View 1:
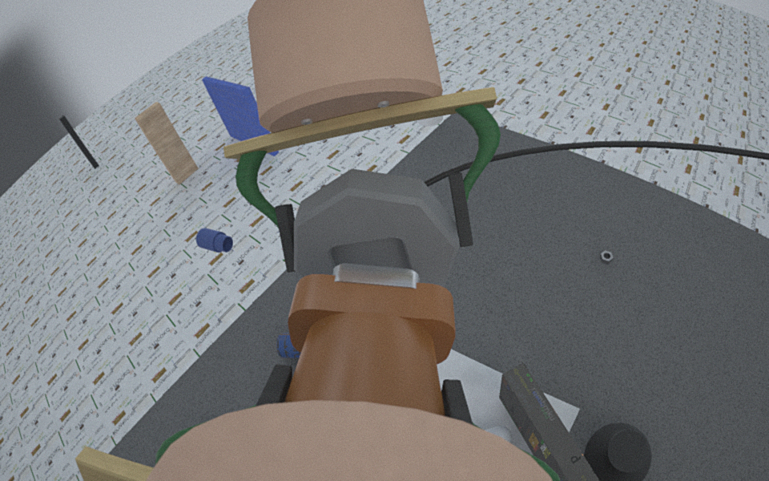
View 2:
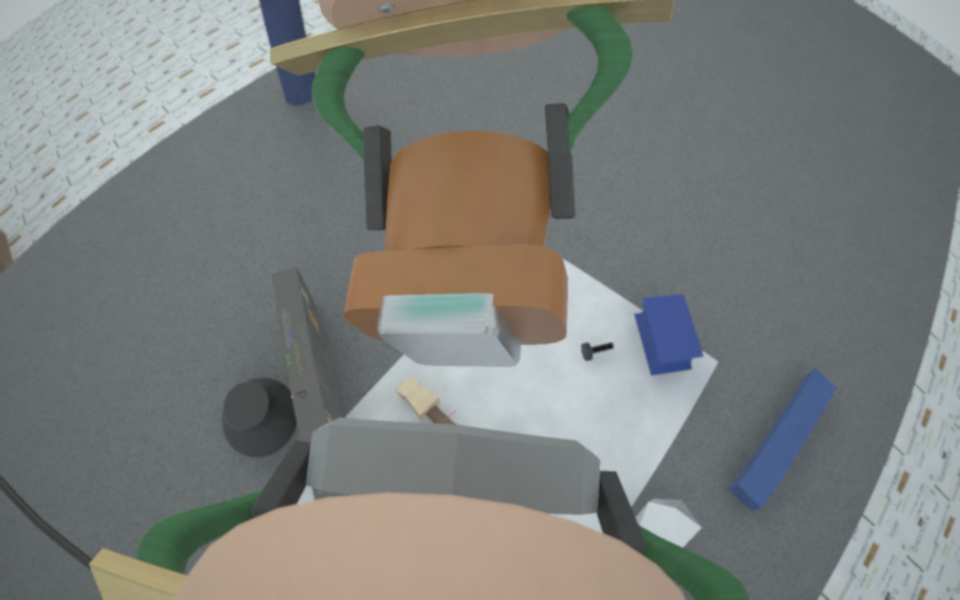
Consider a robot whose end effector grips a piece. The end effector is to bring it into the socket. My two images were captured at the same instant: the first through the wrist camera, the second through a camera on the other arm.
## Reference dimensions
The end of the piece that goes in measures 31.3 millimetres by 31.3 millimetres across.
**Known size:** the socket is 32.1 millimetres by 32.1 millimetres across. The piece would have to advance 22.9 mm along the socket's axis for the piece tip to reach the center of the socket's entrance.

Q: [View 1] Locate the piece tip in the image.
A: (374, 293)
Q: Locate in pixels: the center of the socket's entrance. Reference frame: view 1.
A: (373, 270)
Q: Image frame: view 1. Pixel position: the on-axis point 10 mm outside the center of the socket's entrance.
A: (371, 286)
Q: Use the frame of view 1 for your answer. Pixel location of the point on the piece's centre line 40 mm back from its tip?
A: (366, 384)
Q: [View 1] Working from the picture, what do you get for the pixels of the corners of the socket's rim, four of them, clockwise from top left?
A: (327, 249), (400, 237), (415, 289), (349, 297)
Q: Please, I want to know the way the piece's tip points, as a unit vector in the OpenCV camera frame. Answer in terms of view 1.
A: [0.05, -0.67, 0.75]
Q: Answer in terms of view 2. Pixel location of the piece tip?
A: (451, 351)
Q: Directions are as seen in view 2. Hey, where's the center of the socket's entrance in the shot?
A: (460, 444)
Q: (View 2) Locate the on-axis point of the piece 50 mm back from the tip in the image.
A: (469, 188)
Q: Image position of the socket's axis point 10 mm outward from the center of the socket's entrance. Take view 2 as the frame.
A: (464, 408)
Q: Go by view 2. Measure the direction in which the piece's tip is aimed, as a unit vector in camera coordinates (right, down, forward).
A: [-0.08, 0.93, -0.36]
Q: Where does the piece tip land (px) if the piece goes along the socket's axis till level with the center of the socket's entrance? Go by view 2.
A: (442, 439)
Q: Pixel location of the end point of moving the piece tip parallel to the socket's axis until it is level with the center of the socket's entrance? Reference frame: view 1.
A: (378, 252)
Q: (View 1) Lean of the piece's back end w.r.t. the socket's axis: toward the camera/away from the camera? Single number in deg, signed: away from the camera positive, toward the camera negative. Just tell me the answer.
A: 0
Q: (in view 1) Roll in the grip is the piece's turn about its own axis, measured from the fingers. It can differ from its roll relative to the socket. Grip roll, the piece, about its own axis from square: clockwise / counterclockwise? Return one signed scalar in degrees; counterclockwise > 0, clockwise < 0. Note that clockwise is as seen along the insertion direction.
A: 0
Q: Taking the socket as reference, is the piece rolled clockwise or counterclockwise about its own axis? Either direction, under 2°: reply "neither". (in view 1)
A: Clockwise
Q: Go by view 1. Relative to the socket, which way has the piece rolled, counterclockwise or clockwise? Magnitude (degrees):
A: Clockwise, 18°
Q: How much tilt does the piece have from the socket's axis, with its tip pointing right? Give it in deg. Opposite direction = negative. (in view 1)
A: 0
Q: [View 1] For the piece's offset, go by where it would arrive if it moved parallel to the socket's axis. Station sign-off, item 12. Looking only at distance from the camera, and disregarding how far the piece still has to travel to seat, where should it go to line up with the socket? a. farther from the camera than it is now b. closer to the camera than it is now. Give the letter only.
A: a
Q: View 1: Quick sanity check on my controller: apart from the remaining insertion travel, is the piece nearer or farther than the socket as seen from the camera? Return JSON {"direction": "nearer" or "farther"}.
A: {"direction": "nearer"}
